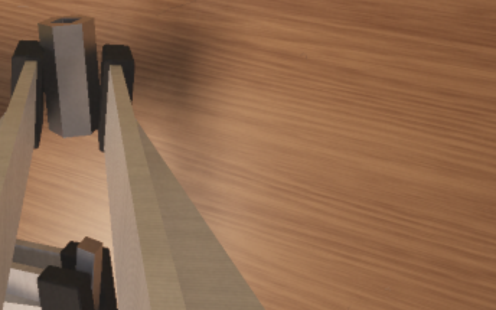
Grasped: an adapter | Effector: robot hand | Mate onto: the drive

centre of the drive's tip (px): (90, 244)
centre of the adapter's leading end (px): (75, 127)
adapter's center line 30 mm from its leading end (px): (66, 26)
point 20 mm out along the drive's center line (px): (93, 188)
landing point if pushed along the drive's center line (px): (70, 251)
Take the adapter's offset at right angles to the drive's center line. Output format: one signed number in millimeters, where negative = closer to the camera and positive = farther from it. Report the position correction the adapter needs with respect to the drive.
3.7
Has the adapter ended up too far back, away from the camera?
No
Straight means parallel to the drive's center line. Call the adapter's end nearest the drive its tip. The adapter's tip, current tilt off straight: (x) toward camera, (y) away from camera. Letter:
x
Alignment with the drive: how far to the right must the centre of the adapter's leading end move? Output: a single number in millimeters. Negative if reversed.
6.0
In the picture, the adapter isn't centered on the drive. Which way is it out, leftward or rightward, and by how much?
Leftward, 6.0 mm
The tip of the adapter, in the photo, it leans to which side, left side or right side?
right
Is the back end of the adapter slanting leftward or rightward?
It slants leftward.
